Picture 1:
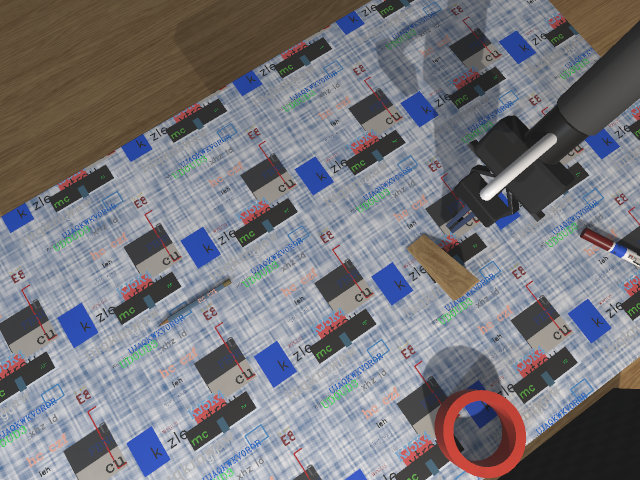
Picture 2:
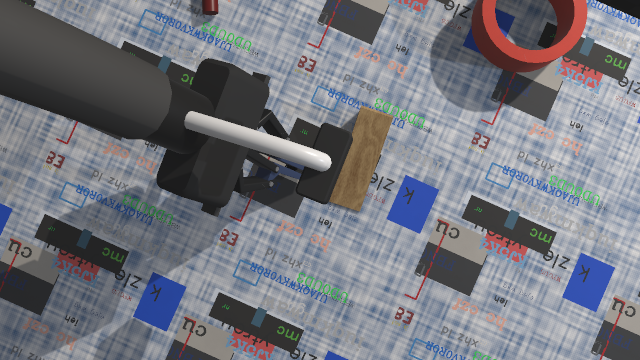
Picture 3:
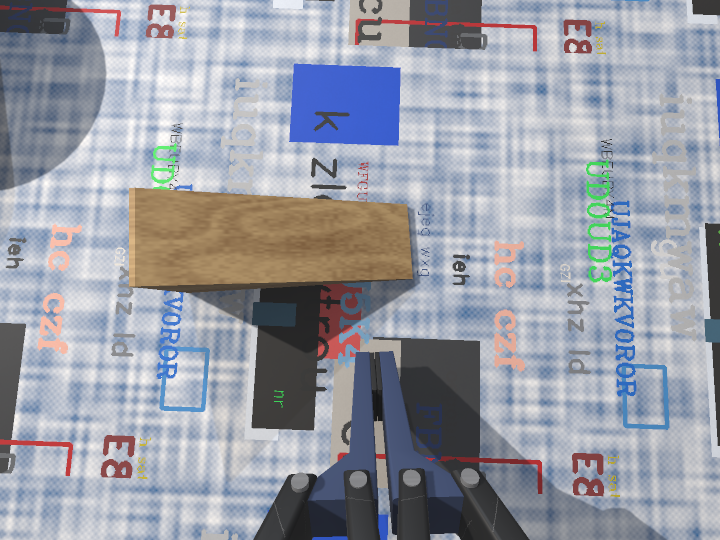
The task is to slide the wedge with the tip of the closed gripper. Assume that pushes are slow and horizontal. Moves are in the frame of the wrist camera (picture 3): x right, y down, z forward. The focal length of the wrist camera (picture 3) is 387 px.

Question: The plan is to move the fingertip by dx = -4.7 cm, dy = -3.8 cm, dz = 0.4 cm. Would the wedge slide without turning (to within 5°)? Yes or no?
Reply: Yes

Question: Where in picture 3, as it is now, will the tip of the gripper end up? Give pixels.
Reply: (260, 272)
